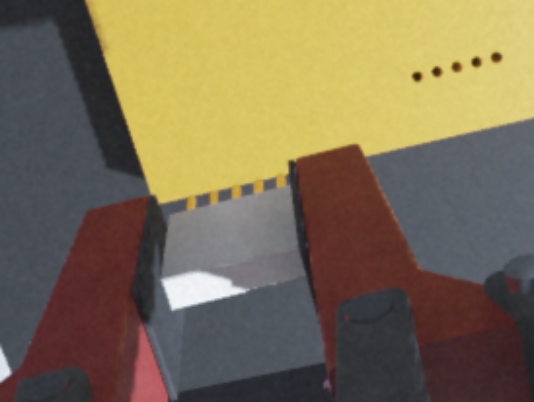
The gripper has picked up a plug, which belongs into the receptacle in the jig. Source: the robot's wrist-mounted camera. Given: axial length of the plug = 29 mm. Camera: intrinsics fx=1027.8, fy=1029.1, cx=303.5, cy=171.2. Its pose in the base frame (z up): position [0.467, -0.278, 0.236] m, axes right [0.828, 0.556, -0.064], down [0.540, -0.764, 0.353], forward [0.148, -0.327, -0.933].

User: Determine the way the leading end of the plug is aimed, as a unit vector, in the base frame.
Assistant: [-0.12, -0.05, -0.99]

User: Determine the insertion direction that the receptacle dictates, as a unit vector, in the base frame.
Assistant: [0.00, 0.00, -1.00]

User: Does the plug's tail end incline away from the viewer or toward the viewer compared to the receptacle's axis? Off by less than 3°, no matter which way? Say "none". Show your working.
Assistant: Leading end at (235, 188)
20 mm back along its center line: (236, 246)
If it were straight, that would be at (217, 243)
The difference has a component of 2.7 px away from the viewer
At about 6.8 px/mm, that's 2.7 / 6.8 = 0.4 mm
Its tail end leans asin(0.4 / 20) = 1° that way, so its leading end points toward the viewer
=> none

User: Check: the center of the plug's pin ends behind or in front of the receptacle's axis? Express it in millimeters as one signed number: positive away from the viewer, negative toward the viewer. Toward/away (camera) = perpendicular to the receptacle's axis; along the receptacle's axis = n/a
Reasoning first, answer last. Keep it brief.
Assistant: Leading end at (235, 188), receptacle at (456, 67)
Gap along the axis ≈ 31.3 mm
Pushed straight in, it lands at (257, 124)
Its miss has a component of 68.2 px away from the viewer
Scale that way ≈ 5.43 px/mm
Offset = 68.2 / 5.43 = 12.6 mm
=> 12.6

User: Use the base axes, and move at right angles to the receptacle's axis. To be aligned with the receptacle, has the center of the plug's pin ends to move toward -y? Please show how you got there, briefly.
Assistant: Move to the right ≈ 34.5 mm, along [0.85, 0.52, 0.00]
Move away from the viewer ≈ -12.6 mm, along [0.52, -0.85, 0.00]
y: 34.5 × 0.52 + -12.6 × -0.85 = 28.6 mm
=> no
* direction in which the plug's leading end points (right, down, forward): [-0.06, -0.38, 0.92]
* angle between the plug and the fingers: 0°
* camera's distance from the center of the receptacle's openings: 18.2 cm
